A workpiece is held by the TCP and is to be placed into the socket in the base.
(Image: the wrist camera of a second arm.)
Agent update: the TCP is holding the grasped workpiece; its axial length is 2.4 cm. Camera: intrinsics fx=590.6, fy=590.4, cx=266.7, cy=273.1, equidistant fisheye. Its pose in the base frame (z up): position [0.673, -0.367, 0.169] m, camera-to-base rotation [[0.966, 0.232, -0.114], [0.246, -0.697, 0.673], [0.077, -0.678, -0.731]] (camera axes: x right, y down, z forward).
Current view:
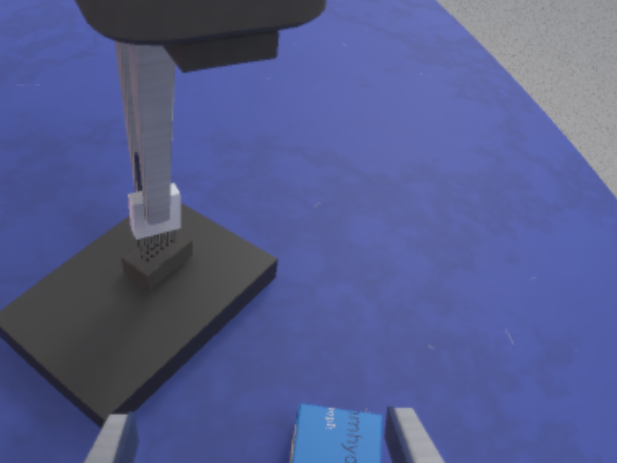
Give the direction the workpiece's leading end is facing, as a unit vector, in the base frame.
[-0.02, 0.02, -1.00]
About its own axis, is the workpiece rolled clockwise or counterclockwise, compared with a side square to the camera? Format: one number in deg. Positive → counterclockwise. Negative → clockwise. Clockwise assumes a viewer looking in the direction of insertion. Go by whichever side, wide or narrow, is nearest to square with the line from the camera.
+15
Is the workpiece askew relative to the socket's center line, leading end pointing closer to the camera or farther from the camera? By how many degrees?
farther, 1 deg
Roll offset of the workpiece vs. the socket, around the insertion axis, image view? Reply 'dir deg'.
cw 28
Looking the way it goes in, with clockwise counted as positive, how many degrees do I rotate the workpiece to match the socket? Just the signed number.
-28
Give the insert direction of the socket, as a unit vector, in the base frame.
[0.00, 0.00, -1.00]
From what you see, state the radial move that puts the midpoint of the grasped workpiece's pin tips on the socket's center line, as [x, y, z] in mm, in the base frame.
[-0.4, 0.9, 0.0]
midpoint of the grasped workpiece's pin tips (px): [156, 244]
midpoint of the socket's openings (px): [157, 248]
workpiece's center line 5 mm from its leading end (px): [156, 234]
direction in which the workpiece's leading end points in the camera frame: [-0.09, 0.66, 0.74]
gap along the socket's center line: 3.2 mm
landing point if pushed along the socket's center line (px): [157, 250]
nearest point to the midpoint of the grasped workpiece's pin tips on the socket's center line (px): [156, 242]
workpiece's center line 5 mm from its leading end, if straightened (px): [155, 233]
